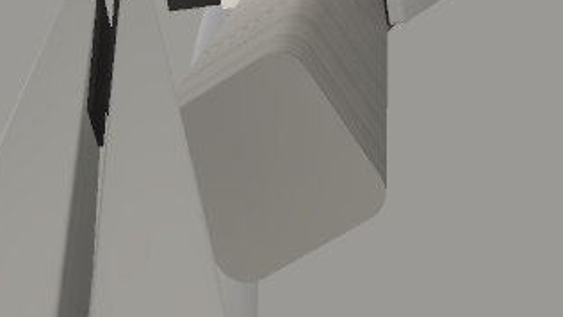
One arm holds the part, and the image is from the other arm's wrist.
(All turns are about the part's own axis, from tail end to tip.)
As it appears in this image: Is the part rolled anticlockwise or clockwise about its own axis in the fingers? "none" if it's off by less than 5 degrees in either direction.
Anticlockwise
